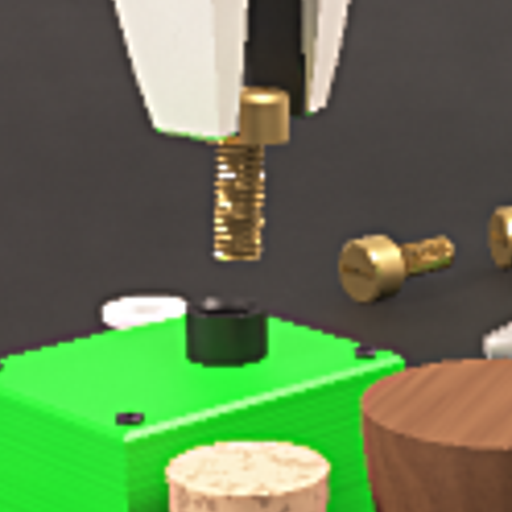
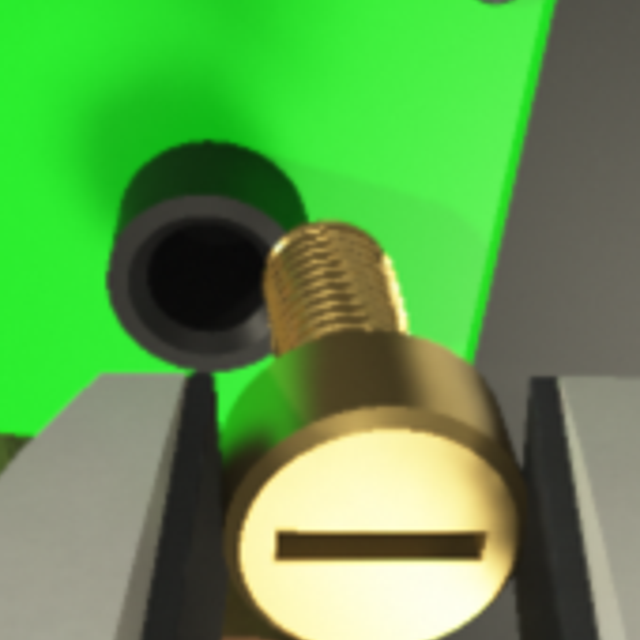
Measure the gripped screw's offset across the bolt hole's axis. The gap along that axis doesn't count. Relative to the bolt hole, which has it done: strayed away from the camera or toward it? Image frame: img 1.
away
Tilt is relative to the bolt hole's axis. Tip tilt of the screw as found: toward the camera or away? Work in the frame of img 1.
As found, the tip is tilted 4° toward the camera.
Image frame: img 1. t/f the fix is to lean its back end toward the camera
true
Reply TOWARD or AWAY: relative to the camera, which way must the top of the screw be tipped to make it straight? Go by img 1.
TOWARD
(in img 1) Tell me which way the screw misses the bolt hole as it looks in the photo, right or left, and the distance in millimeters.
Right, 2.7 millimeters
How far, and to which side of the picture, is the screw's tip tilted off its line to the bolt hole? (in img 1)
4° to the left
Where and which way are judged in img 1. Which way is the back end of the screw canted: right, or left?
It's canted right.
